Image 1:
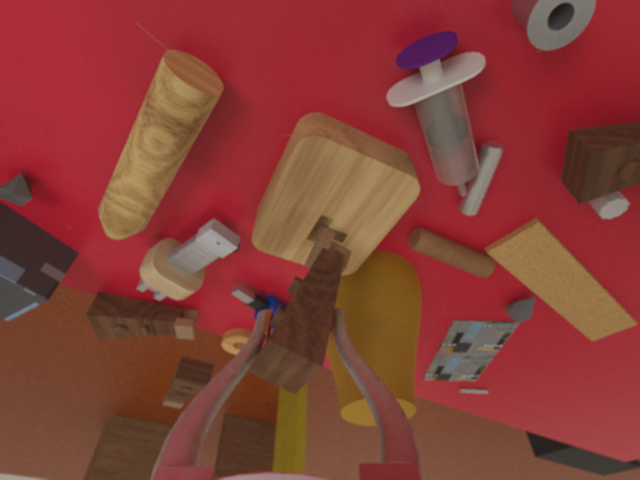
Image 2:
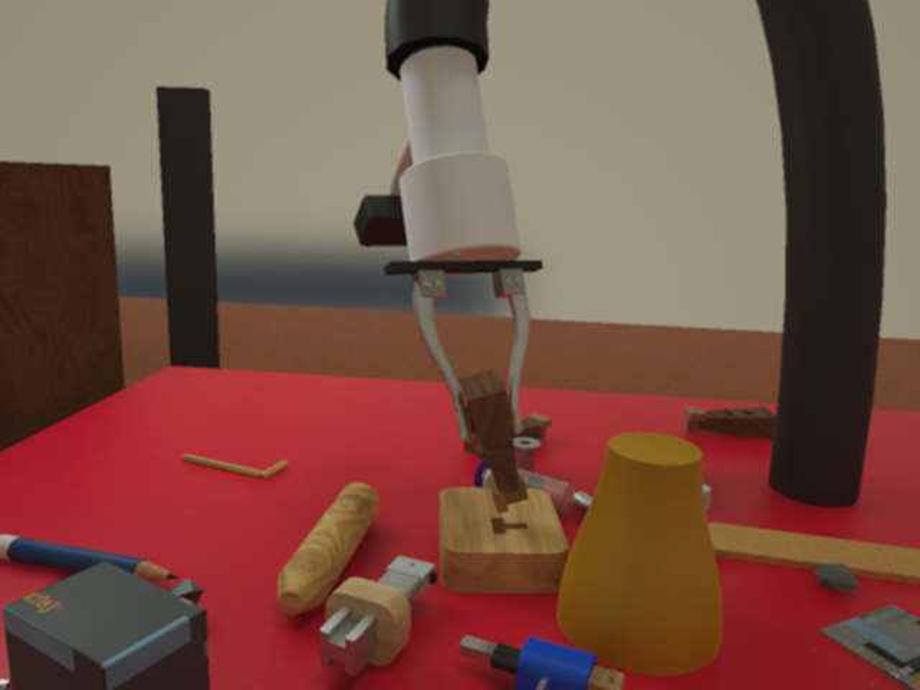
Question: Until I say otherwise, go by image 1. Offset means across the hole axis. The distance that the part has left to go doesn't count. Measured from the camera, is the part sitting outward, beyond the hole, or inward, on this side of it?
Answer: Inward
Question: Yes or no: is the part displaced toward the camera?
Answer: Yes
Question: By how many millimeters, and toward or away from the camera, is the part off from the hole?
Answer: 3.5 mm toward the camera.
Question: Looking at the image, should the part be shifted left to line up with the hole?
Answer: Yes
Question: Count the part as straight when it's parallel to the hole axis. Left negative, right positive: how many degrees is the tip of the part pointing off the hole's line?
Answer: 17°
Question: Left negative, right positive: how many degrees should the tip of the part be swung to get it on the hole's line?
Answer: -17°
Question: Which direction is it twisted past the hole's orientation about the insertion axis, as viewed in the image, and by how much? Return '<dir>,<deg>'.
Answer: counterclockwise,4
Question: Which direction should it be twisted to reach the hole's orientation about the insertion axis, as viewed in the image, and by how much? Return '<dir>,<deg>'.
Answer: clockwise,4
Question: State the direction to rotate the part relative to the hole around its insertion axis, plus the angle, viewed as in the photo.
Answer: clockwise, 4°
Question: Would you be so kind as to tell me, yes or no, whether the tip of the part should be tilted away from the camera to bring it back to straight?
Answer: No
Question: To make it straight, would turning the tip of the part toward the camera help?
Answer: Yes
